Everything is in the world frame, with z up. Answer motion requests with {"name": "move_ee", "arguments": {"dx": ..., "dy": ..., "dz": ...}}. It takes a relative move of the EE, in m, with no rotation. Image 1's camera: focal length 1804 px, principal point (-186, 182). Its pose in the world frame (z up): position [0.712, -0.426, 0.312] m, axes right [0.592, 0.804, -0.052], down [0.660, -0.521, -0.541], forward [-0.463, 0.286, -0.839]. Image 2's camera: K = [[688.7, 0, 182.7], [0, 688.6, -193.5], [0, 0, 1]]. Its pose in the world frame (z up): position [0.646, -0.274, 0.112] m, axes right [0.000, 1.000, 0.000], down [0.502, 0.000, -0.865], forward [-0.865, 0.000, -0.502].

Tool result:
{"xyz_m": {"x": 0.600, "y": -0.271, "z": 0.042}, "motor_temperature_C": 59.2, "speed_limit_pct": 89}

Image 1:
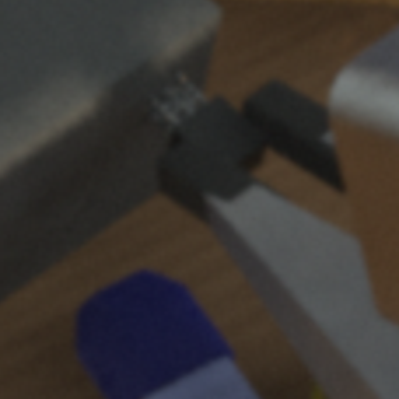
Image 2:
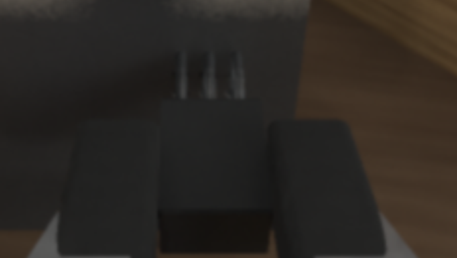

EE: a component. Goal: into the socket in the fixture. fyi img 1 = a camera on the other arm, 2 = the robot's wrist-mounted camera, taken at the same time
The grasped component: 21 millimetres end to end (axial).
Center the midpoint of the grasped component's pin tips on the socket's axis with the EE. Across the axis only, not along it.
{"name": "move_ee", "arguments": {"dx": 0.000, "dy": 0.000, "dz": -0.004}}
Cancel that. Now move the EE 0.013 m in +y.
{"name": "move_ee", "arguments": {"dx": 0.000, "dy": 0.013, "dz": 0.000}}
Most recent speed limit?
89%
